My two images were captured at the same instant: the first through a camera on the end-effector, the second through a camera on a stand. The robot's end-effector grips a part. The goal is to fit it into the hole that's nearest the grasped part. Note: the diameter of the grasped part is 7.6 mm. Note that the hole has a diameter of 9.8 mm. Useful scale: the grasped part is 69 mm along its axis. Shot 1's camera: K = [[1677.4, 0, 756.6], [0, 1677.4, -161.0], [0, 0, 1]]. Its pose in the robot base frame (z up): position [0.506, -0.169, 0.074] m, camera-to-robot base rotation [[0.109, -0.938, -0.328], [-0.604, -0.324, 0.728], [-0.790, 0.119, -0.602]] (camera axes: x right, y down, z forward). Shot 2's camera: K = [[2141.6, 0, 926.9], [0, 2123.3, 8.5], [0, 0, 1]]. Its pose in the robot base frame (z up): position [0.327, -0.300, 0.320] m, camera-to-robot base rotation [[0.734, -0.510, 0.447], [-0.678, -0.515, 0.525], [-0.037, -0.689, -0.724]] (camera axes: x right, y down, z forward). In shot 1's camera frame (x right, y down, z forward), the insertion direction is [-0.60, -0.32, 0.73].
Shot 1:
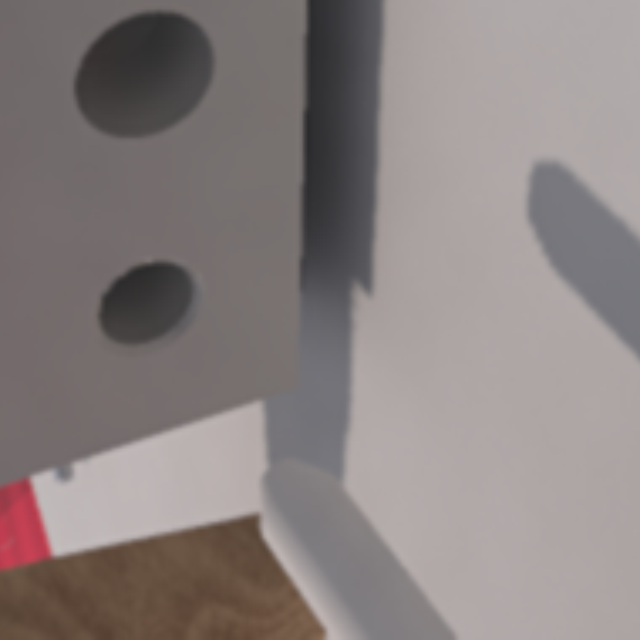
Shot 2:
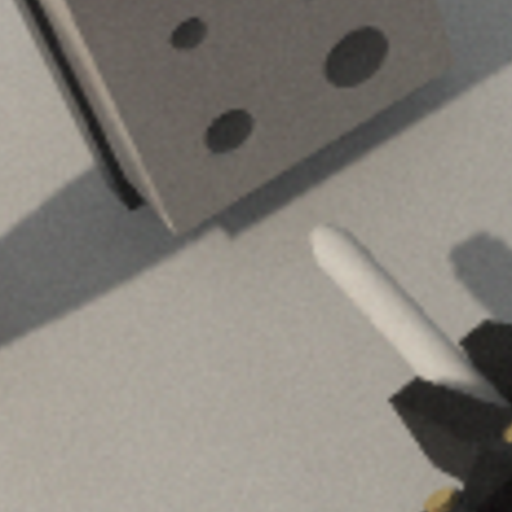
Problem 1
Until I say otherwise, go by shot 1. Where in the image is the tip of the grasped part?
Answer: (280, 479)

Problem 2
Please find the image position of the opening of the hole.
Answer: (149, 307)

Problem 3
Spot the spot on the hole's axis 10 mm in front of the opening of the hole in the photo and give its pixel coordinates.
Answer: (183, 360)

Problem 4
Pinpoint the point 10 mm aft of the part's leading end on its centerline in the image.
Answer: (329, 548)

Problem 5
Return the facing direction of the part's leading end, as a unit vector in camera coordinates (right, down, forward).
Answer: [-0.63, -0.32, 0.71]

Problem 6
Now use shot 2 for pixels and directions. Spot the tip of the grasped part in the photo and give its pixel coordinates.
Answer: (321, 232)

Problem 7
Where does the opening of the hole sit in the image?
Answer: (231, 133)

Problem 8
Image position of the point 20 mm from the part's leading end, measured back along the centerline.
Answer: (383, 301)

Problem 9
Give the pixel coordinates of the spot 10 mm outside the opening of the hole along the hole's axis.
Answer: (259, 163)

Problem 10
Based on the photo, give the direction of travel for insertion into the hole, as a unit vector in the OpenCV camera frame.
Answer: [-0.68, -0.52, 0.52]

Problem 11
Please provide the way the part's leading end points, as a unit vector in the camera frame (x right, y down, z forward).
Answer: [-0.68, -0.54, 0.50]

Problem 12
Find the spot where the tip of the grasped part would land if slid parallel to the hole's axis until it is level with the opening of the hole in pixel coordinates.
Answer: (233, 139)

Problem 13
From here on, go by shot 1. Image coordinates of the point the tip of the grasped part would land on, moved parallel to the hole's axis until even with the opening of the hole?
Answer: (164, 303)

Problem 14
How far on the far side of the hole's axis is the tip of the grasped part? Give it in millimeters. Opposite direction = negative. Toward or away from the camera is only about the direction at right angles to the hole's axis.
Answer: 0.7

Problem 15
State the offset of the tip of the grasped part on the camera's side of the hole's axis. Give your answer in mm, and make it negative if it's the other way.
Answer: -0.7

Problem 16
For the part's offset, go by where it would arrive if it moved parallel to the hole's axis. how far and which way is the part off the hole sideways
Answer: 1.4 mm right

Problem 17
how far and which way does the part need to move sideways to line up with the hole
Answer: 1.4 mm left

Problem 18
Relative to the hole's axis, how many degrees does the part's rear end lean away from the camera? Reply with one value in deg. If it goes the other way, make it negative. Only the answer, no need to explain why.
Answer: 1
